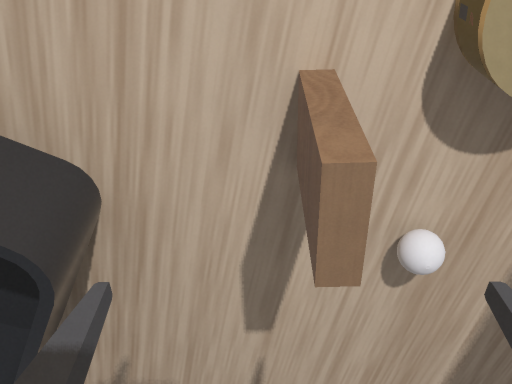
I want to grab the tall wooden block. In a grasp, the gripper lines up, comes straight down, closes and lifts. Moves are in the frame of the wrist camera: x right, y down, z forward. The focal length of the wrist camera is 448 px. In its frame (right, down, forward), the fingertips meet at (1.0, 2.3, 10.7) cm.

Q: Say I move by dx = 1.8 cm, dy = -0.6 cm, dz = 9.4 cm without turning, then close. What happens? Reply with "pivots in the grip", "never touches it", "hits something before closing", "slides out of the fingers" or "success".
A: success

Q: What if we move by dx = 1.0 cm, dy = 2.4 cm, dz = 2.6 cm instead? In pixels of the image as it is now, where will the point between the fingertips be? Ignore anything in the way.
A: (322, 349)
